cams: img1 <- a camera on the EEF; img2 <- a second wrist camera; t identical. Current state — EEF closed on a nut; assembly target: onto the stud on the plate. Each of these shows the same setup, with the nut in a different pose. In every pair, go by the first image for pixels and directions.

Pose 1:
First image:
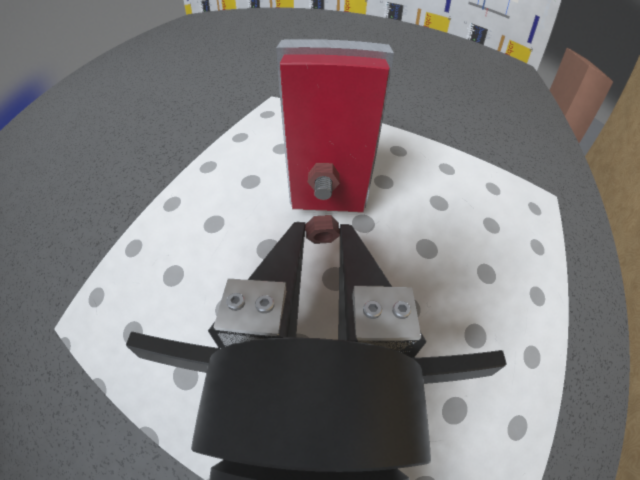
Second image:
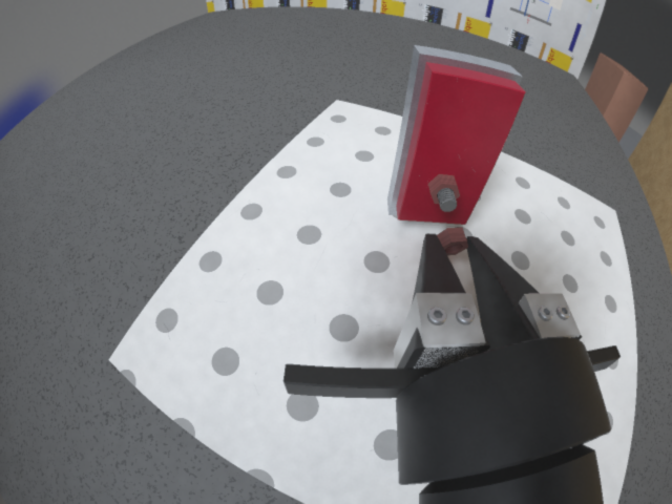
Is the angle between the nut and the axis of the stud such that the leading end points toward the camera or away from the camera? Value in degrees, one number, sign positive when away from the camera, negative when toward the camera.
-8
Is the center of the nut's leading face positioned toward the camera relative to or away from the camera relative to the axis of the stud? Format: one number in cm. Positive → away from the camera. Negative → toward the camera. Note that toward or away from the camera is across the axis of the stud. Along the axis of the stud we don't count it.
0.60
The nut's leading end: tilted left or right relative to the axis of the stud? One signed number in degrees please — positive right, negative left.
-8
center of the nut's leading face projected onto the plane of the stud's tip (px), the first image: [322, 203]
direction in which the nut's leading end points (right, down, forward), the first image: [-0.10, -0.89, 0.45]

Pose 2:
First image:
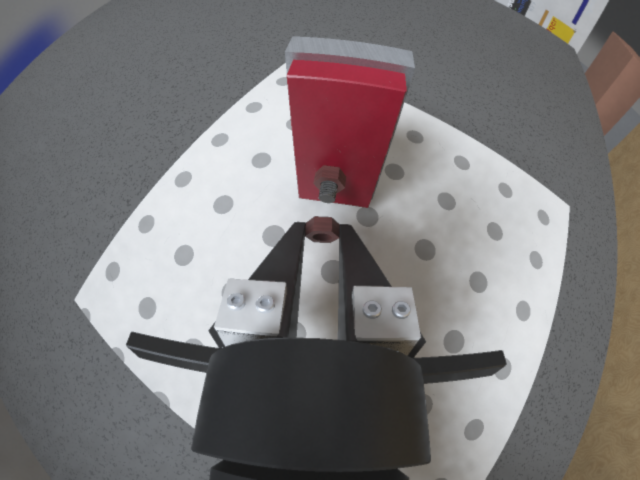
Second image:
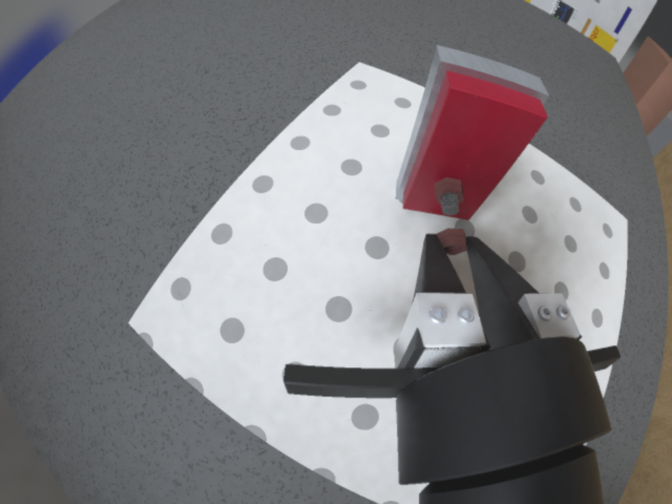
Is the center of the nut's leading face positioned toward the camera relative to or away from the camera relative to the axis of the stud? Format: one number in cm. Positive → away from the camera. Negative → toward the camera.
0.00
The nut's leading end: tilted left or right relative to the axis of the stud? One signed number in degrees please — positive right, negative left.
-6
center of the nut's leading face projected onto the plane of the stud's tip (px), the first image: [326, 199]
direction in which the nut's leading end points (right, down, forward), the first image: [0.05, -0.93, 0.37]
